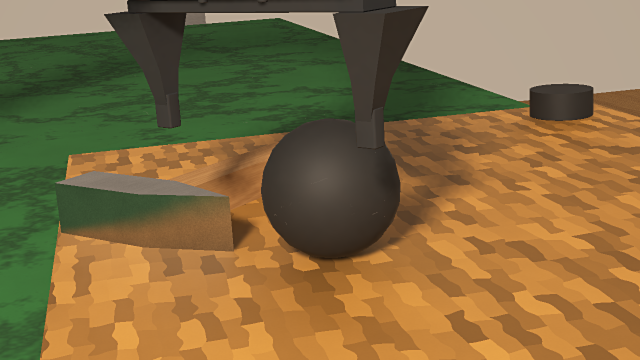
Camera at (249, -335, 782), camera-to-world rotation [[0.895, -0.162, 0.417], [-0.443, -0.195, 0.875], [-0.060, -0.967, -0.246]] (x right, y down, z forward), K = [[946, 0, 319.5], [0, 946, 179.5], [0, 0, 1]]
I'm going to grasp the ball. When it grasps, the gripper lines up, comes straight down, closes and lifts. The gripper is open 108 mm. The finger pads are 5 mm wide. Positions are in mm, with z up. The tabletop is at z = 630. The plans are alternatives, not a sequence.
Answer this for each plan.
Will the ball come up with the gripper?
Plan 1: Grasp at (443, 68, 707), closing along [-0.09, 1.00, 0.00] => No.
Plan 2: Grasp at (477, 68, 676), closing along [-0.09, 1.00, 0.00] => No.
